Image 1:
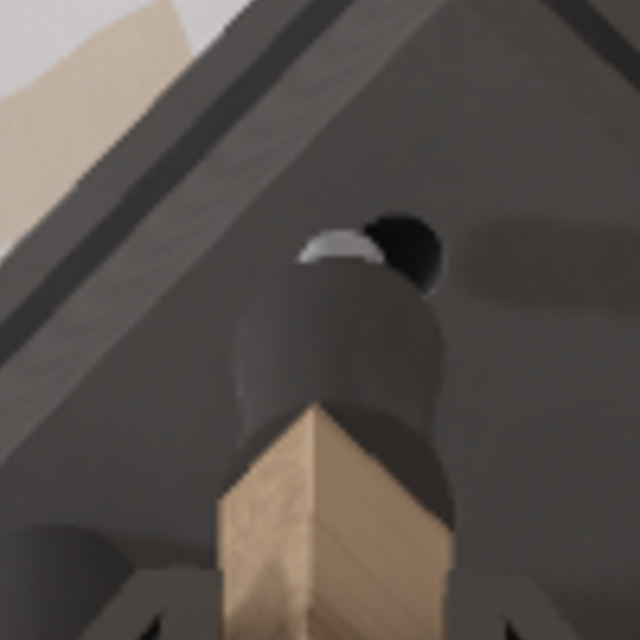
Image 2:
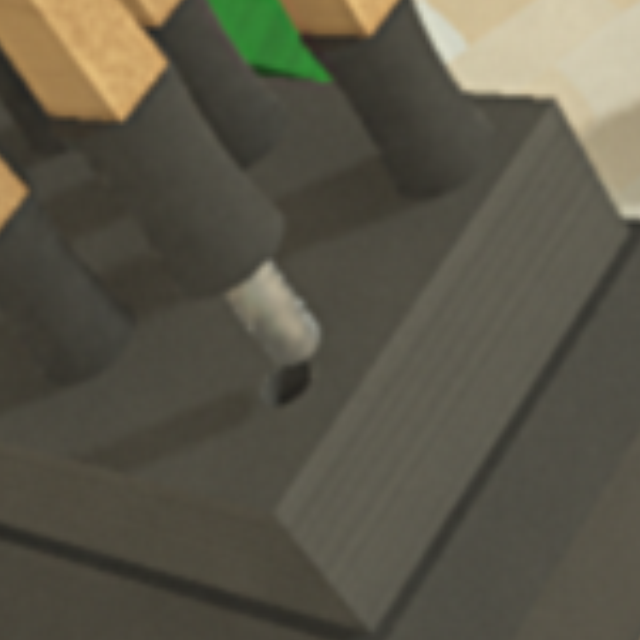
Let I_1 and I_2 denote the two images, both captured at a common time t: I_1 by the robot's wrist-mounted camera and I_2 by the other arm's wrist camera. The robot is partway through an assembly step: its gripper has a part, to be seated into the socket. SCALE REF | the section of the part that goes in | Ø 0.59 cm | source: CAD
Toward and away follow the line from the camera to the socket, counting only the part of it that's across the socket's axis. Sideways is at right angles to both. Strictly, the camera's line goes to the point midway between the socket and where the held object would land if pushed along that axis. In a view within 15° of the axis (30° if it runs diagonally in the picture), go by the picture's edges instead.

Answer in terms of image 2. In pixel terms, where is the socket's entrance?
[286, 383]
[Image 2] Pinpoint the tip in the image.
[296, 345]
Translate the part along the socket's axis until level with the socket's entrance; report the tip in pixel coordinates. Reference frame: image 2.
[318, 374]
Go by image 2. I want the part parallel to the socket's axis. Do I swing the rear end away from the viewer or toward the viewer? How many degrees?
0 deg
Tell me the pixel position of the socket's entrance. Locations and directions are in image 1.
[398, 261]
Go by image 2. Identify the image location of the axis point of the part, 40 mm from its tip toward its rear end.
[88, 62]
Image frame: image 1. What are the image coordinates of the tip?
[341, 273]
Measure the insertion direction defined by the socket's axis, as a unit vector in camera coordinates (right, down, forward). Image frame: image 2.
[0.44, 0.60, 0.67]
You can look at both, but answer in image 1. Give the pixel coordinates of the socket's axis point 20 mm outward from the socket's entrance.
[401, 380]
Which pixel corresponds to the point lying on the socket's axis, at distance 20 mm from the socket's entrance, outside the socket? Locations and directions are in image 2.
[190, 256]
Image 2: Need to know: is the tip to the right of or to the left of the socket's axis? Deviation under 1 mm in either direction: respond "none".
right
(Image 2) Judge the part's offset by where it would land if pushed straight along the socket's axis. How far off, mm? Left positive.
-3.3 mm
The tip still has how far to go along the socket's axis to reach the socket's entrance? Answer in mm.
4.7 mm
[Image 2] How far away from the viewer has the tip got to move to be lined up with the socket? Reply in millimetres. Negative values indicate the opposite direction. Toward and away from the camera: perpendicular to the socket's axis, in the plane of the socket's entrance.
2.1
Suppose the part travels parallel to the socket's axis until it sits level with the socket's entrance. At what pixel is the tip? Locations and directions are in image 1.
[341, 247]
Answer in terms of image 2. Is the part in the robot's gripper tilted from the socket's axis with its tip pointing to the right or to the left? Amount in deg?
0 deg
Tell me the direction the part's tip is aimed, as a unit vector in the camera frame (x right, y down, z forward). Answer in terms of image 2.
[0.44, 0.60, 0.67]
